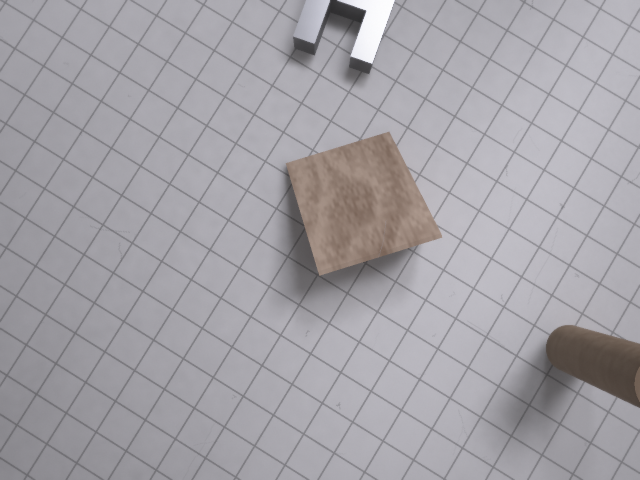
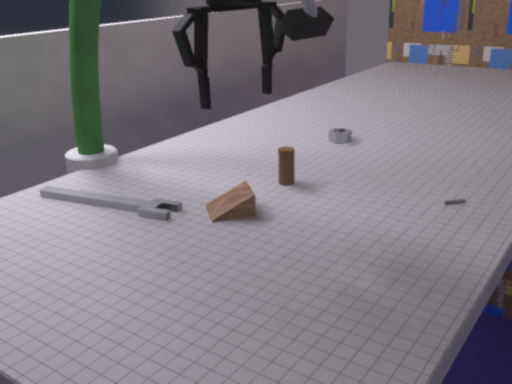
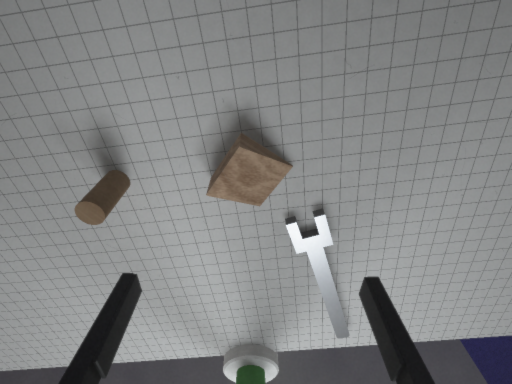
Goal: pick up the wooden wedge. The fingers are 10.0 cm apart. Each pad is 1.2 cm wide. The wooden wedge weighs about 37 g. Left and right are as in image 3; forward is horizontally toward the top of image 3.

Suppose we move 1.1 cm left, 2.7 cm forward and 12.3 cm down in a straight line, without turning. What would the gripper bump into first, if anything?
Nothing
